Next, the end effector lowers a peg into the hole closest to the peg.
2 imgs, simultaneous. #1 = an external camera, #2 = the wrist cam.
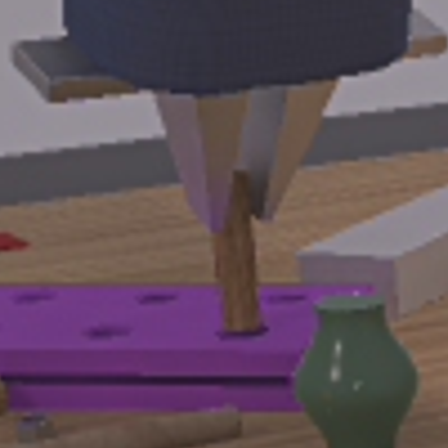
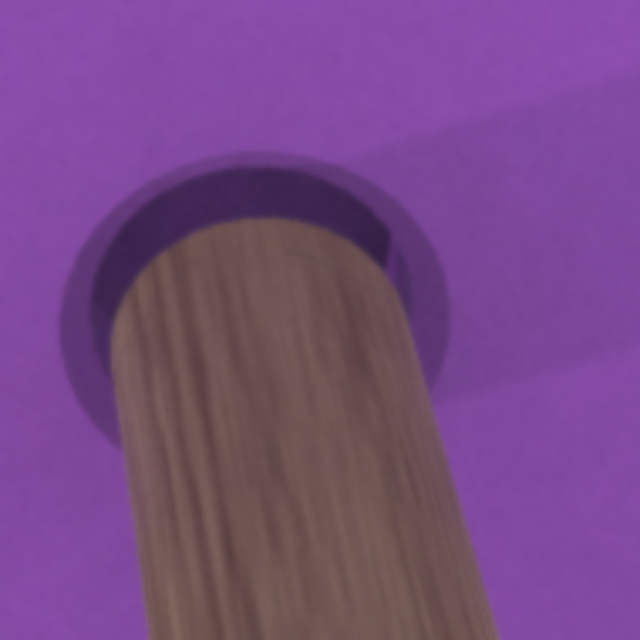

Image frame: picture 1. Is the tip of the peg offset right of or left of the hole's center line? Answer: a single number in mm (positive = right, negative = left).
0
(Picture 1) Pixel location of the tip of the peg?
(241, 325)
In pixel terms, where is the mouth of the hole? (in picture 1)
(242, 331)
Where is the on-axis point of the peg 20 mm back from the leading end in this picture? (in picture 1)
(234, 251)
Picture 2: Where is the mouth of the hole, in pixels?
(254, 325)
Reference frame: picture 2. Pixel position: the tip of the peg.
(259, 350)
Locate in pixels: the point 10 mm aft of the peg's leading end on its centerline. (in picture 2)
(291, 498)
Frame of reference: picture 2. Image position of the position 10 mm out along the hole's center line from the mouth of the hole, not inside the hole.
(285, 471)
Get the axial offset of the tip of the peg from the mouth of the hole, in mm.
2
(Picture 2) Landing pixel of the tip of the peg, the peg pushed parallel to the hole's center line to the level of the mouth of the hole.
(254, 325)
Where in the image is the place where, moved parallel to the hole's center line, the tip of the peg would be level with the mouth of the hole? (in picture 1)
(242, 331)
